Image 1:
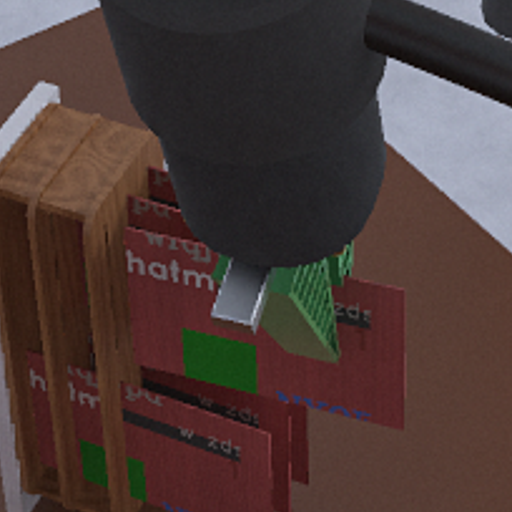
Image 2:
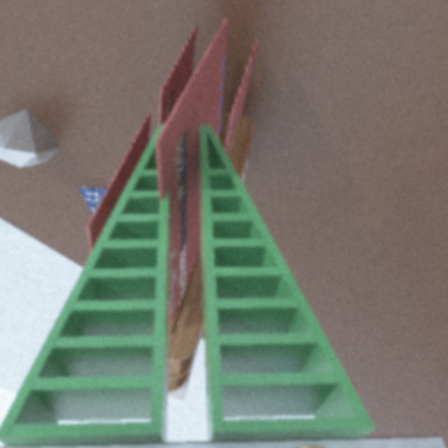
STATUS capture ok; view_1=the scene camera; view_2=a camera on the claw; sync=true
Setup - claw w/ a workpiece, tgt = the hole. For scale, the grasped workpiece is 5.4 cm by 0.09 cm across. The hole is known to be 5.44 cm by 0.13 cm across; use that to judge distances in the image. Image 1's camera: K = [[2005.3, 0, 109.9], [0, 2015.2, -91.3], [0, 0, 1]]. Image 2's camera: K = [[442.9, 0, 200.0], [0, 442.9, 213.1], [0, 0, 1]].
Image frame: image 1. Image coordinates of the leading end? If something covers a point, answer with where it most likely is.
(129, 296)

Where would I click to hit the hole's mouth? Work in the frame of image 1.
(111, 290)

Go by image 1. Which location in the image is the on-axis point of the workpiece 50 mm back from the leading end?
(285, 333)

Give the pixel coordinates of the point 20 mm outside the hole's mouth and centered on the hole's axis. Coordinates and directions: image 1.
(170, 309)

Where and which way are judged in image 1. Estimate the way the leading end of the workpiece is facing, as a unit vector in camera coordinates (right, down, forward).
[-0.92, -0.15, 0.37]

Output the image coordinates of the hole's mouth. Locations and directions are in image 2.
(191, 272)

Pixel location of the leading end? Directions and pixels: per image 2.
(193, 263)

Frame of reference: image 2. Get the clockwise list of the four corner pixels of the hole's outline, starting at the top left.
(205, 223), (208, 223), (175, 331), (171, 330)

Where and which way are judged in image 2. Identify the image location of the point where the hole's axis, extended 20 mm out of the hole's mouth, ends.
(197, 243)

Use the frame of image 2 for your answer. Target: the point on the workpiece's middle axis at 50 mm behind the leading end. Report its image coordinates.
(195, 174)

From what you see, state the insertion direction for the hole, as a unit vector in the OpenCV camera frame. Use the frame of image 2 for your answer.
[-0.11, 0.63, 0.77]

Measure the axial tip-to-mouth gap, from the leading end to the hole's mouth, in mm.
6.2 mm

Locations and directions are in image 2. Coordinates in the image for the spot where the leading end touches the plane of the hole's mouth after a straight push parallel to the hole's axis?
(192, 271)

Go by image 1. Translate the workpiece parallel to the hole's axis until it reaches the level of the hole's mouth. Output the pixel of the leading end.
(111, 290)

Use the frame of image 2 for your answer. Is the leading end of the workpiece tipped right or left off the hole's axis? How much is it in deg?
right, 5°

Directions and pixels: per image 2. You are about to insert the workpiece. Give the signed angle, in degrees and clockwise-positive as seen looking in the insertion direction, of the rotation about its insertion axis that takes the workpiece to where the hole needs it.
-3°

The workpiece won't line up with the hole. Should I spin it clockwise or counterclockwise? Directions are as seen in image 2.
Spin it 3° counterclockwise.

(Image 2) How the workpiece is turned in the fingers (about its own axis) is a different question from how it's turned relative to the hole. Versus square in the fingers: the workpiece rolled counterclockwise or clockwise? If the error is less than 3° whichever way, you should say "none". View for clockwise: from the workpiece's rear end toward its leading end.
clockwise

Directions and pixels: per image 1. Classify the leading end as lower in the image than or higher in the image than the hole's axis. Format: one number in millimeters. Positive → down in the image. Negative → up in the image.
0.1
